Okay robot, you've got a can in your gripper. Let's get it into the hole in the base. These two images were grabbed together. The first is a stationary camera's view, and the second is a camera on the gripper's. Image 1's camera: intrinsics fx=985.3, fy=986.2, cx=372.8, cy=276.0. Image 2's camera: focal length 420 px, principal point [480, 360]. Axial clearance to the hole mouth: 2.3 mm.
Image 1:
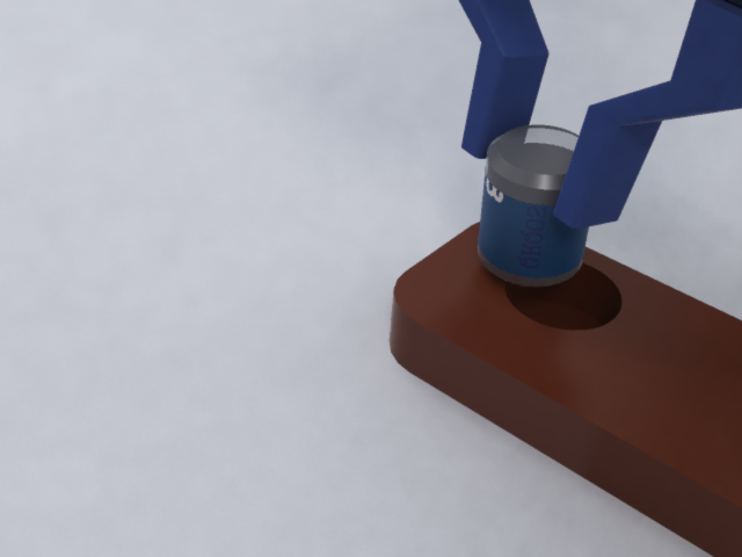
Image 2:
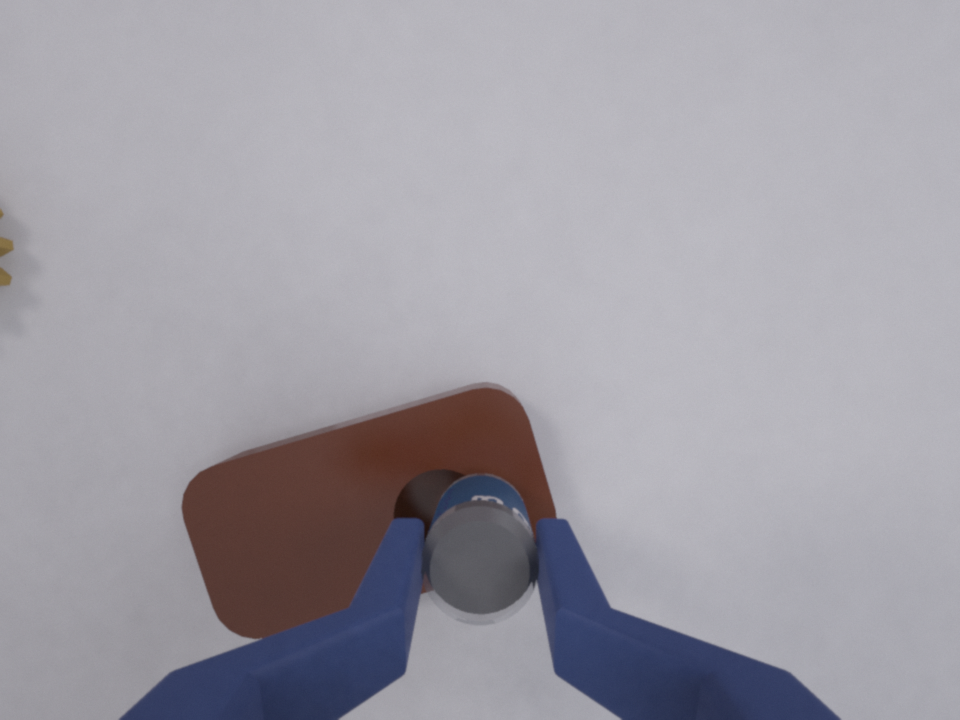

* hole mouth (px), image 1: [563, 292]
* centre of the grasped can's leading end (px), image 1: [528, 259]
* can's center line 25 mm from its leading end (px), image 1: [542, 161]
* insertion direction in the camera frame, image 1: [-0.05, 0.79, 0.61]
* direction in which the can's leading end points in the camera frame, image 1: [-0.01, 0.77, 0.64]
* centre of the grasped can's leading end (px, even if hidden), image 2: [481, 515]
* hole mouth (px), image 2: [441, 516]
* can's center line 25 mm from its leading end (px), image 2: [479, 563]
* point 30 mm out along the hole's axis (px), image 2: [425, 585]
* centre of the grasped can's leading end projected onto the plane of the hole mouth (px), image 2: [481, 512]
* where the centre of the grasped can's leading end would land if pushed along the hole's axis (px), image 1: [527, 268]
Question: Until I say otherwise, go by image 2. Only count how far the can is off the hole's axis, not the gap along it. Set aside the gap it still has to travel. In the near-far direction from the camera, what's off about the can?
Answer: It's too near the camera.
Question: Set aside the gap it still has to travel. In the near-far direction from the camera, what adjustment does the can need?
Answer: Move it farther from the camera.
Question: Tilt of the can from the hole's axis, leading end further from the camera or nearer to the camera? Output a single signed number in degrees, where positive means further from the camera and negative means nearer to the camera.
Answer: 3
